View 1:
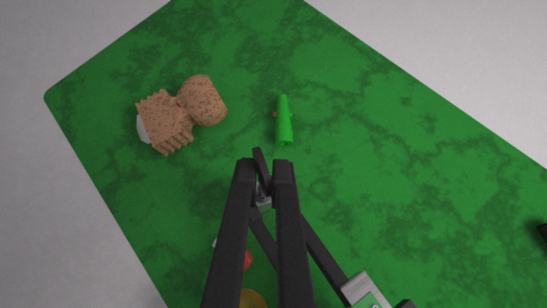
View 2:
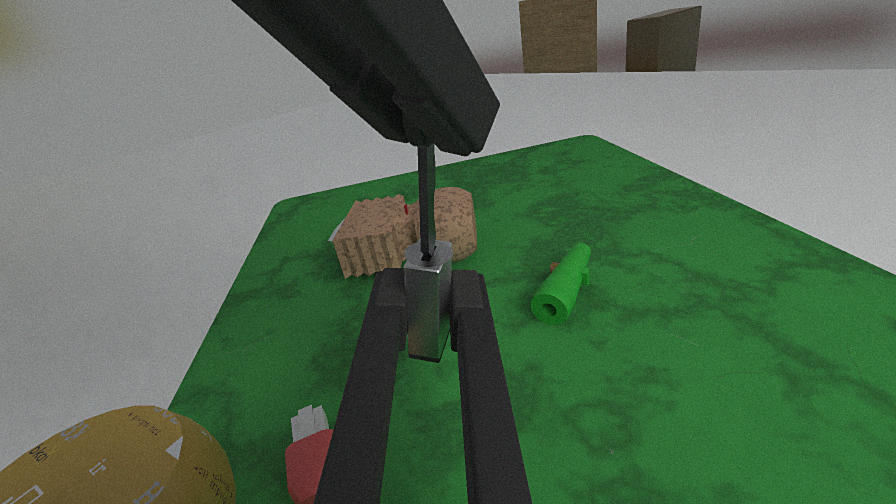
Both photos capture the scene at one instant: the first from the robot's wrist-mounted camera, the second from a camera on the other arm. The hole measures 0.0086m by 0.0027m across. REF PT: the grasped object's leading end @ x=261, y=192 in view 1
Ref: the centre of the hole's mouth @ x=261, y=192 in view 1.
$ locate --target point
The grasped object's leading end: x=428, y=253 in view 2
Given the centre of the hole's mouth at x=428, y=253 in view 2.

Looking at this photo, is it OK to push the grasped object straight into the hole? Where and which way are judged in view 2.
Yes. It's lined up and straight, so guide it straight in.
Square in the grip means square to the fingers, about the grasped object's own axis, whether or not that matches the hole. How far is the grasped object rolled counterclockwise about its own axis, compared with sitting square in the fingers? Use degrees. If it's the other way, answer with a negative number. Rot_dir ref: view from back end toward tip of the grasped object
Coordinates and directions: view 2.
20
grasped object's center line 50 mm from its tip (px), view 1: x=262, y=169
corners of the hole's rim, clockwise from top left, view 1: x=257, y=187, x=261, y=186, x=265, y=197, x=261, y=199
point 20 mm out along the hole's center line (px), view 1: x=261, y=184
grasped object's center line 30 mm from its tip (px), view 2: x=426, y=154
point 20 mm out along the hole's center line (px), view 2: x=427, y=190
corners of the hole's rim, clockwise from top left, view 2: x=428, y=245, x=436, y=246, x=429, y=261, x=420, y=260
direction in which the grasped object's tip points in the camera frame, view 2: [-0.01, 0.84, 0.54]
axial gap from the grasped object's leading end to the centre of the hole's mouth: 0.2 mm
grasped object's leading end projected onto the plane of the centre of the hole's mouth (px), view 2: x=428, y=253
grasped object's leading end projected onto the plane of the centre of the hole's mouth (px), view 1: x=261, y=192
